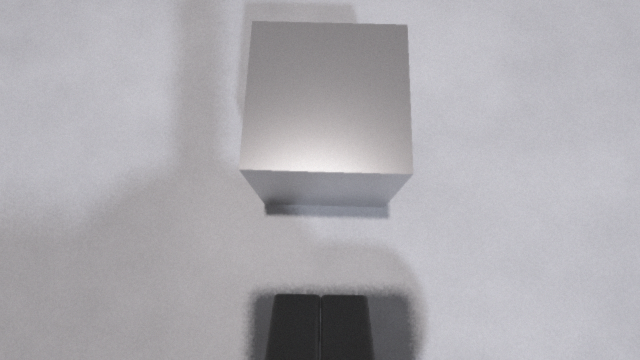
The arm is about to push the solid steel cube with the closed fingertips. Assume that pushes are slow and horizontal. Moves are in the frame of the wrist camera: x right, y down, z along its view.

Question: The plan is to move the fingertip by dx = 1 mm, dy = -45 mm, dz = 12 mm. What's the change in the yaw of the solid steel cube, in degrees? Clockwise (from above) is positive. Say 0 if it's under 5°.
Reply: 0

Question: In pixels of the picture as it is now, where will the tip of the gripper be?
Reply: (324, 154)

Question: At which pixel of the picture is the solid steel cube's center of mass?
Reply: (326, 126)
